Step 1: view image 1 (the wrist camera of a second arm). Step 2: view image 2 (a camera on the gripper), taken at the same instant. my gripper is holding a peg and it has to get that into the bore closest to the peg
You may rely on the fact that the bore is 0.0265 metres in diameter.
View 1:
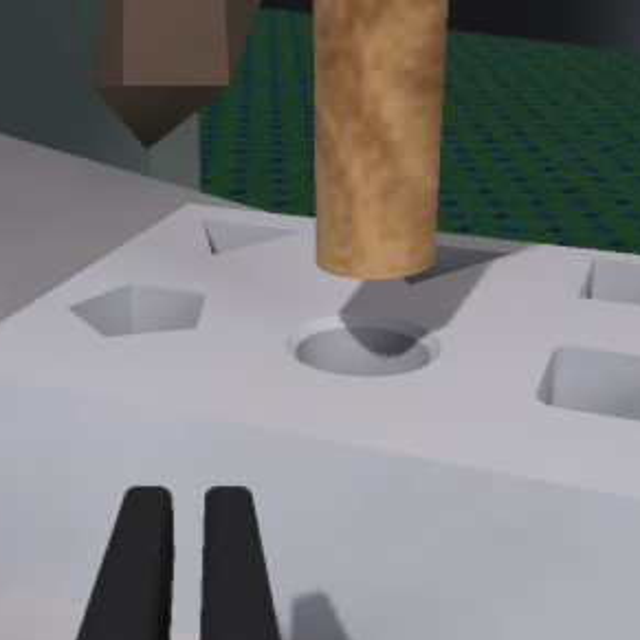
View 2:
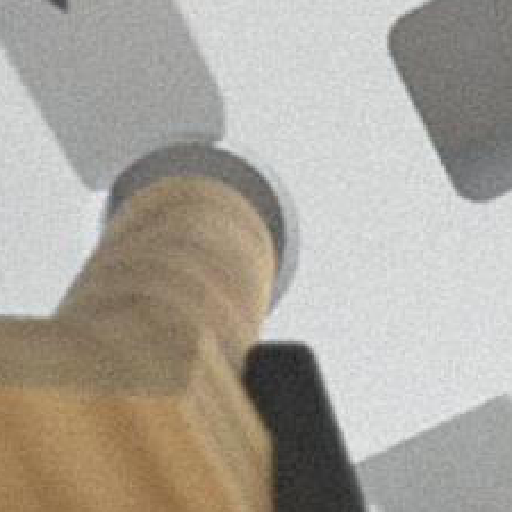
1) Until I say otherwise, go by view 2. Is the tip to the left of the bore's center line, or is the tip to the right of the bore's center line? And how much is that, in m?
0.0003 m right
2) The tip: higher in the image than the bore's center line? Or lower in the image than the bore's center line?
Higher
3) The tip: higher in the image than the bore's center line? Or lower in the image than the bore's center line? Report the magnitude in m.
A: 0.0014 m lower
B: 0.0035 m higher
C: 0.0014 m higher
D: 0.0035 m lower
C
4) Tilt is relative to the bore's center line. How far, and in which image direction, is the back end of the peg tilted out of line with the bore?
3° to the left
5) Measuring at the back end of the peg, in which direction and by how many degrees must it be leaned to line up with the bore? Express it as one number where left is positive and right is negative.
-3°
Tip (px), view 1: [374, 260]
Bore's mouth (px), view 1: [362, 343]
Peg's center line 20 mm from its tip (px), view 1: [377, 150]
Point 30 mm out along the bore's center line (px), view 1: [373, 188]
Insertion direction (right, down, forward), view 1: [0.01, 0.83, 0.55]
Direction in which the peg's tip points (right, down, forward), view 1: [0.05, 0.85, 0.52]
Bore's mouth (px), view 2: [190, 241]
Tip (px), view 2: [187, 261]
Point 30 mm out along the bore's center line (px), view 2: [180, 301]
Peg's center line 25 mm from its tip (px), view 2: [165, 318]
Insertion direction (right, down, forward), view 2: [0.05, -0.34, 0.94]
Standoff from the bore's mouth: 0.0164 m
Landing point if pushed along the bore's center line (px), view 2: [192, 231]
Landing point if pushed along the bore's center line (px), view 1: [368, 342]
